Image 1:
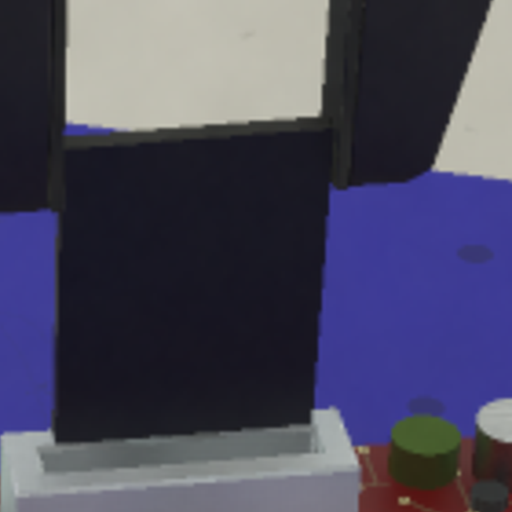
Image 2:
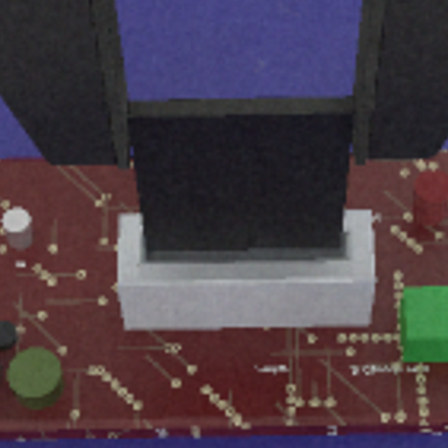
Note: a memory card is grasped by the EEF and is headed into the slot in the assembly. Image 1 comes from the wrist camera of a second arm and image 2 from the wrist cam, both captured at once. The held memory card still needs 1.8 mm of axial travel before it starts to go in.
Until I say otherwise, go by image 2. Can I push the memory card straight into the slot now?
Yes. It's lined up and straight, so guide it straight in.
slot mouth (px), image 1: (178, 449)
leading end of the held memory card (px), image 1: (181, 430)
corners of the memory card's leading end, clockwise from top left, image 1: (51, 433), (307, 413), (312, 426), (55, 446)
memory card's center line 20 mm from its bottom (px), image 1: (190, 247)
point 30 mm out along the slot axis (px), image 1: (192, 171)
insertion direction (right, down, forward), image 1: [0.06, 0.80, 0.60]
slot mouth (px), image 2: (245, 245)
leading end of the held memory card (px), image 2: (243, 243)
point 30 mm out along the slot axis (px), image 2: (243, 120)
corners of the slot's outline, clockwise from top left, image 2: (143, 234), (347, 230), (349, 257), (142, 261)
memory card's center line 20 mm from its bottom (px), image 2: (241, 162)
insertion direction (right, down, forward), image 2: [0.02, 0.50, 0.87]
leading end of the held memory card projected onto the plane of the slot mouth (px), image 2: (243, 249)
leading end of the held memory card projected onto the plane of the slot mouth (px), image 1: (180, 445)

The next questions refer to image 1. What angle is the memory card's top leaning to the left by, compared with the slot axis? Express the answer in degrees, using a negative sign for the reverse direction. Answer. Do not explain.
+0.1

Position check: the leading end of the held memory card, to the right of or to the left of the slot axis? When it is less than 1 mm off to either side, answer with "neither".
neither

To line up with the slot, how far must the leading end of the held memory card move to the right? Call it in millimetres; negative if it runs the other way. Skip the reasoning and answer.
-0.2
